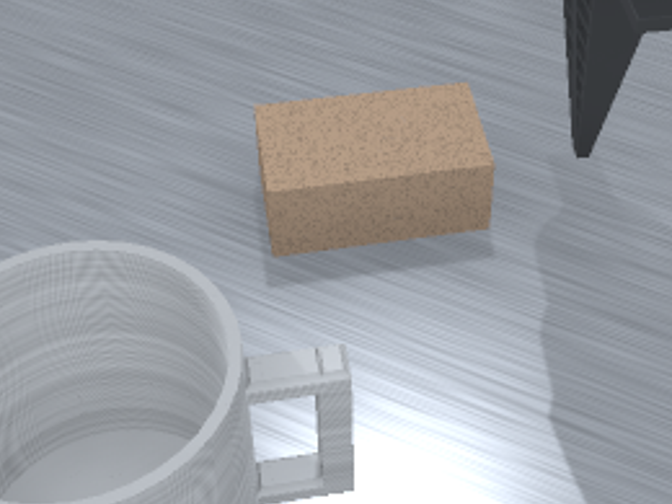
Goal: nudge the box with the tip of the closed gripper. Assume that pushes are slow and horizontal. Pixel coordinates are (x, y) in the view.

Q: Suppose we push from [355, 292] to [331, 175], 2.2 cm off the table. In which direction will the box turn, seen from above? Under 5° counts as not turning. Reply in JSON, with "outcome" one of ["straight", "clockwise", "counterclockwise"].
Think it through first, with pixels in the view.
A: In the view, it goes mostly up.
The center of mass is at [372, 167]. Projected to the push's height, it's at [372, 157].
The push's line passes left of the center of mass.
Pushing up, left of the center of mass, turns it clockwise.
Answer: {"outcome": "clockwise"}
